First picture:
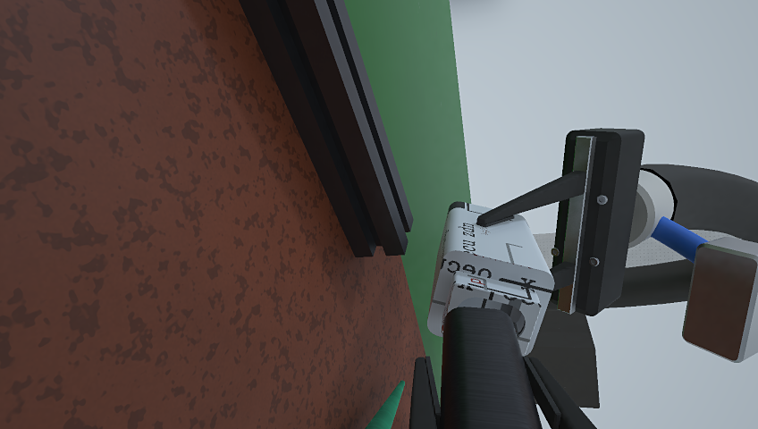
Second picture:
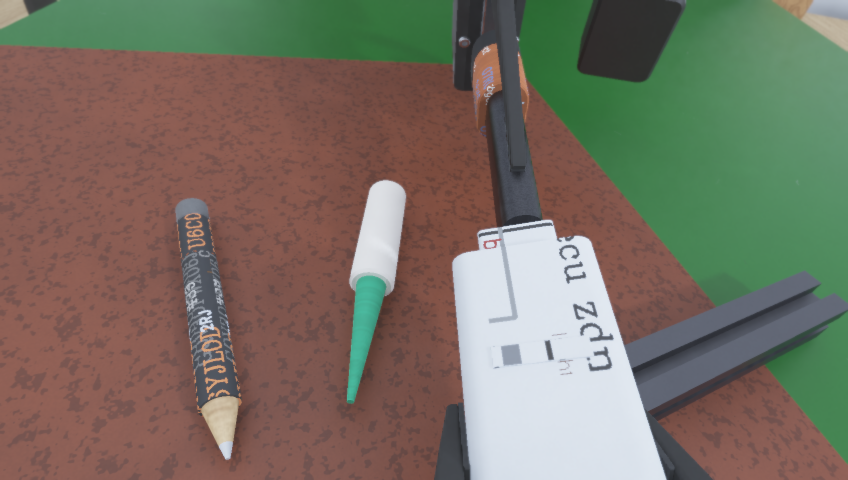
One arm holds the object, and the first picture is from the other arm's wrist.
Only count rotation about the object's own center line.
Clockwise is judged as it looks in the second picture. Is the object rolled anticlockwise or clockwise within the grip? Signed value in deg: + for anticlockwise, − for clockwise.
11

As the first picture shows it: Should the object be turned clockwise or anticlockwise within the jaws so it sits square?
Anticlockwise

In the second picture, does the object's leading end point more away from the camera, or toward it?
Away

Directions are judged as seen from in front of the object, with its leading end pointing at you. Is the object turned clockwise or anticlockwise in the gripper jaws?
Clockwise

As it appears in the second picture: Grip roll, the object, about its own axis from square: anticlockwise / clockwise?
Anticlockwise
